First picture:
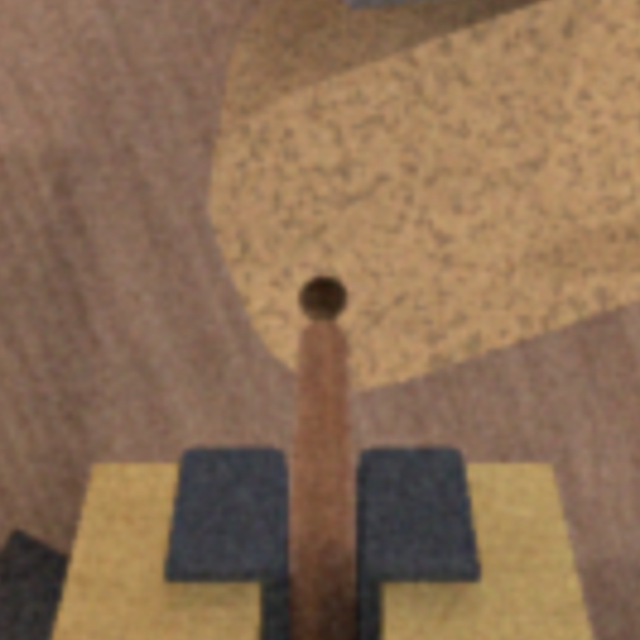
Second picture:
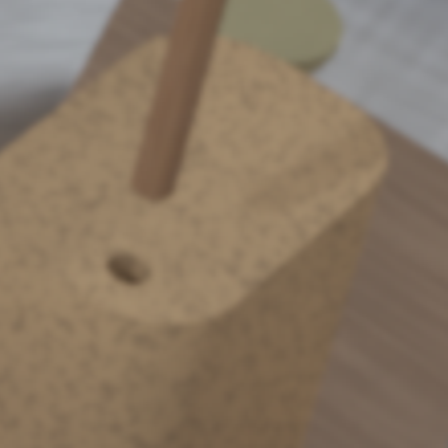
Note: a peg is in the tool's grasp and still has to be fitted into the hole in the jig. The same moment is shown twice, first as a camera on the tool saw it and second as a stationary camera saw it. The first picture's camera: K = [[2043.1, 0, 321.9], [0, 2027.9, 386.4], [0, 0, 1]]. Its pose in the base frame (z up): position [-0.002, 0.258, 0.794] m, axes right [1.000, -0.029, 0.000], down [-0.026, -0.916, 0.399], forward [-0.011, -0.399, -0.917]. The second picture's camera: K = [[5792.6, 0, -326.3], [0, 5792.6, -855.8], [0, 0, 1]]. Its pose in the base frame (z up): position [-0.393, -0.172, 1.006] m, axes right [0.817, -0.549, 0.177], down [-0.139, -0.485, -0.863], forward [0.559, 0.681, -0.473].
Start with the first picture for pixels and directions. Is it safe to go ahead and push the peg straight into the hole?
Yes. It's lined up and straight, so push it straight in.
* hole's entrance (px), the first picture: (323, 299)
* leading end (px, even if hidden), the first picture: (323, 341)
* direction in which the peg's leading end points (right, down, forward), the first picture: [0.00, -0.40, 0.92]
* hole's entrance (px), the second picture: (129, 269)
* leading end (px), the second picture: (151, 190)
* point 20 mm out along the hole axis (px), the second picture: (167, 130)
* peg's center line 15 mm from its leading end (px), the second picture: (180, 84)
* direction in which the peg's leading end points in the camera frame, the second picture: [-0.17, 0.86, 0.47]
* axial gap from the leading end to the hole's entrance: 11.5 mm
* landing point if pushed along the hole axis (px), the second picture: (129, 269)
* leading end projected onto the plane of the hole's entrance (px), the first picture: (323, 299)
